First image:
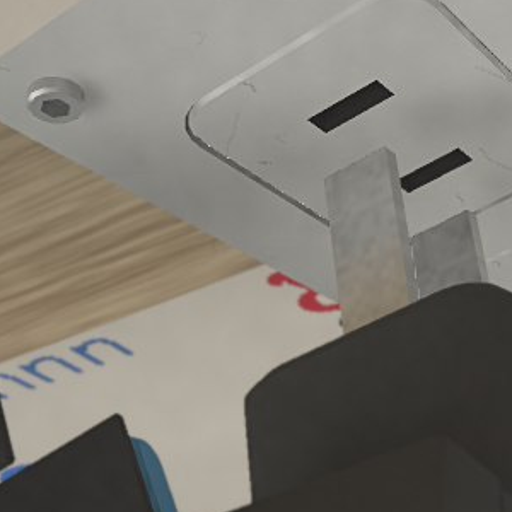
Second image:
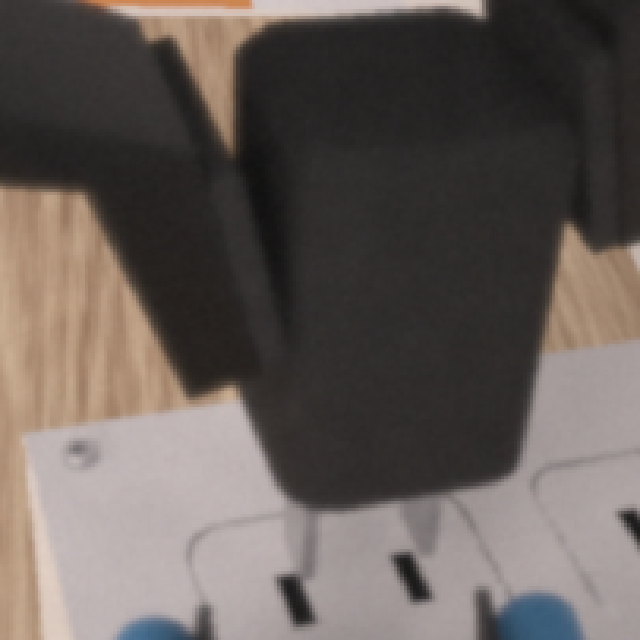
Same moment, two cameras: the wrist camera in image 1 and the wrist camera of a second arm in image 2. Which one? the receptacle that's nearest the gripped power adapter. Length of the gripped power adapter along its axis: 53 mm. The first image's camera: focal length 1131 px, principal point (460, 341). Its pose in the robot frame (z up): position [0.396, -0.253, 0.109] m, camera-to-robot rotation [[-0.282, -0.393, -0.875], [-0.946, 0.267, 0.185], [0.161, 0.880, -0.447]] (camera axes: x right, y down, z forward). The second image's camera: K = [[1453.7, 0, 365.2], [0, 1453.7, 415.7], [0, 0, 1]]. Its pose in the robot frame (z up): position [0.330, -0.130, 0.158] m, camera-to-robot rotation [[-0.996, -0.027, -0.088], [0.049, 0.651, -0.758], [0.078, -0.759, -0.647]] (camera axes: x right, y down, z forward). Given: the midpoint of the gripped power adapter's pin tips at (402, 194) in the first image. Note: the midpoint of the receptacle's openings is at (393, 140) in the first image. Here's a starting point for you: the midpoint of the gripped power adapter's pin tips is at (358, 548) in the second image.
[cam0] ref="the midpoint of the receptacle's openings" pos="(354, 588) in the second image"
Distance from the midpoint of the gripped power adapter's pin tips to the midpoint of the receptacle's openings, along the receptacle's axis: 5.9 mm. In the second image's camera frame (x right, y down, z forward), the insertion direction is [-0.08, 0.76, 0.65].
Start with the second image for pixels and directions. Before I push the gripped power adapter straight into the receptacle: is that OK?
Yes. It's lined up and straight, so slide it straight in.

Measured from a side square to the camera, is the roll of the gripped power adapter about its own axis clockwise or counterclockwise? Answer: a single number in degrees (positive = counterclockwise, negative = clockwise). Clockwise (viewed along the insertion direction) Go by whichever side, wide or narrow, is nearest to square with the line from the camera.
+22.5
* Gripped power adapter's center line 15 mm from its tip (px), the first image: (427, 347)
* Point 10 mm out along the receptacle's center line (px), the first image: (409, 234)
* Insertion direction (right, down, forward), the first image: [-0.16, -0.88, 0.45]
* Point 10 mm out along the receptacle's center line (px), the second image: (361, 519)
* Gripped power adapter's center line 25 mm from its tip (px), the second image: (377, 354)
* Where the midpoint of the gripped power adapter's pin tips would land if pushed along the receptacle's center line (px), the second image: (354, 588)
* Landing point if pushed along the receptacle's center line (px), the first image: (393, 140)
